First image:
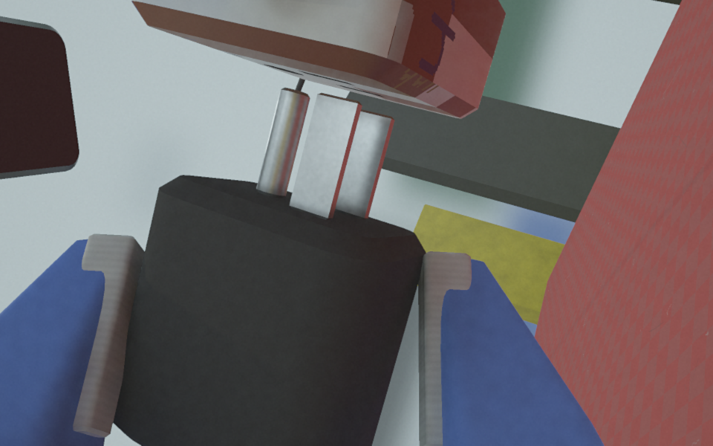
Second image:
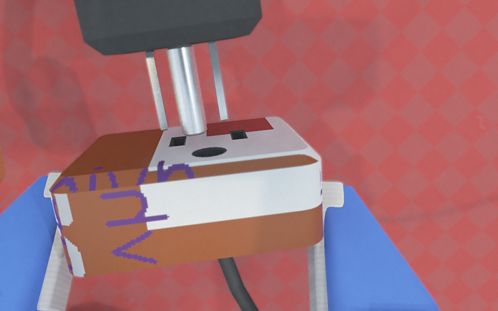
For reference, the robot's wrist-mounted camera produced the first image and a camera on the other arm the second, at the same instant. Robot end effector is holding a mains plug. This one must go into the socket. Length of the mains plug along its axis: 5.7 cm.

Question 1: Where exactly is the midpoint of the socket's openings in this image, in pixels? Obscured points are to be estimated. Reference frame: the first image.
(315, 77)

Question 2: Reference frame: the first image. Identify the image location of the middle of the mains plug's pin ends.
(328, 98)

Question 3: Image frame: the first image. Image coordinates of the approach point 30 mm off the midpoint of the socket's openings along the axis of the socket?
(271, 259)

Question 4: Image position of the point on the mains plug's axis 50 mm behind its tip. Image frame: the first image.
(250, 406)

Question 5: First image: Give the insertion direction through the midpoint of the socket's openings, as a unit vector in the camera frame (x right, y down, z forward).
[0.25, -0.95, -0.18]

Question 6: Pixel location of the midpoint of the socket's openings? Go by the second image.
(208, 144)

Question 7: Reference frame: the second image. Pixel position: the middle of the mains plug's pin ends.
(195, 127)

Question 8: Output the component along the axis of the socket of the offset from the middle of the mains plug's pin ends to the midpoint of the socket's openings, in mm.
2.6 mm

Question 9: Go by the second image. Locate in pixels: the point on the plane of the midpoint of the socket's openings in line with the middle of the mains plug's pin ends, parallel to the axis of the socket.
(196, 140)

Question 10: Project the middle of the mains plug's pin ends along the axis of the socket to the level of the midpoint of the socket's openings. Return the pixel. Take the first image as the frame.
(333, 81)

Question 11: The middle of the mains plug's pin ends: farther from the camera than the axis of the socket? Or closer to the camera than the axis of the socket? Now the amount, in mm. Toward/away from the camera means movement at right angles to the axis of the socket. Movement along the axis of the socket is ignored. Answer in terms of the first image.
Closer, 4.2 mm

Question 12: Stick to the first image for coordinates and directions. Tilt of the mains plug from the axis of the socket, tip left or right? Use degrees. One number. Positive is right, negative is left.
0

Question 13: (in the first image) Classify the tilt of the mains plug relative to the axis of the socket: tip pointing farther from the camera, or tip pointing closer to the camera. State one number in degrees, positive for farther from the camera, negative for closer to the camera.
3

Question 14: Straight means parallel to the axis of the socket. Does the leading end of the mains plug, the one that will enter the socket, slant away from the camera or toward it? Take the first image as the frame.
away

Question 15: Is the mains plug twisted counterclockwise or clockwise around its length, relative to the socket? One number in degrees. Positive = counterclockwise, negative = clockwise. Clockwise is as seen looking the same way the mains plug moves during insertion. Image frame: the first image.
2
